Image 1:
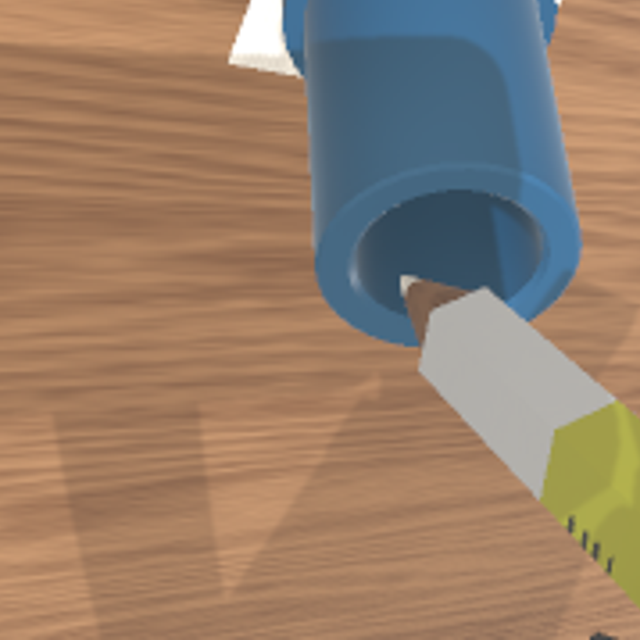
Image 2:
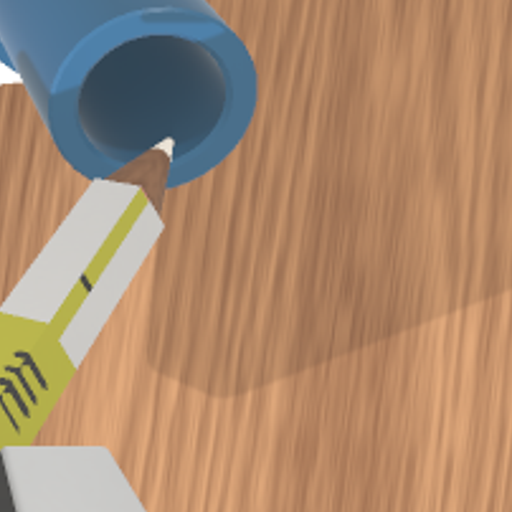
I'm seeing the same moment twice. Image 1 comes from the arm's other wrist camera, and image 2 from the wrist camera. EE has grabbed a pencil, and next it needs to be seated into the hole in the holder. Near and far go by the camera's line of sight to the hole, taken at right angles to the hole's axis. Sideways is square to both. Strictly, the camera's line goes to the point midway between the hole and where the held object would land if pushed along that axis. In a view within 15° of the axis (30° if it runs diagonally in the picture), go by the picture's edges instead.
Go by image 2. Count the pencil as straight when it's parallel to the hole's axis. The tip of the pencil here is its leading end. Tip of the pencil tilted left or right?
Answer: Right
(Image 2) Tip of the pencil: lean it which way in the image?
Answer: Left
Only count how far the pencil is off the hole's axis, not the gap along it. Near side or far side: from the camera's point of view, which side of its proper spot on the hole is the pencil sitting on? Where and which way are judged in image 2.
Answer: Far side
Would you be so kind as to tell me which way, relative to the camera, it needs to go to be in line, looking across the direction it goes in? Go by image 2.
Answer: Toward the camera
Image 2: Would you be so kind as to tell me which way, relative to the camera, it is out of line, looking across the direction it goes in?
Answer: Away from the camera
